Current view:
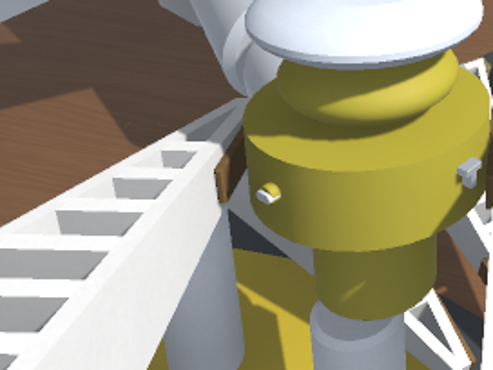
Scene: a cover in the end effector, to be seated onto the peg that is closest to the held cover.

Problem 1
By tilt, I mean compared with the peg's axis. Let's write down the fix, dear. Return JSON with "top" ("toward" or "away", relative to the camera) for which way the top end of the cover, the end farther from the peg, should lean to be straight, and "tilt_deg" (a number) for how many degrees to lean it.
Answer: {"top": "toward", "tilt_deg": 2}
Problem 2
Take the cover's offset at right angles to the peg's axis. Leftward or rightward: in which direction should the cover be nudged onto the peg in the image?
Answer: Leftward
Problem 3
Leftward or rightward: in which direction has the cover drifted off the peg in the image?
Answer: Rightward
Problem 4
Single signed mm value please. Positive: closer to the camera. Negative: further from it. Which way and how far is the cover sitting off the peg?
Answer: -3
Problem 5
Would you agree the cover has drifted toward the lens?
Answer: No
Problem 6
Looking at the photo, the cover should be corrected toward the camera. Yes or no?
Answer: Yes
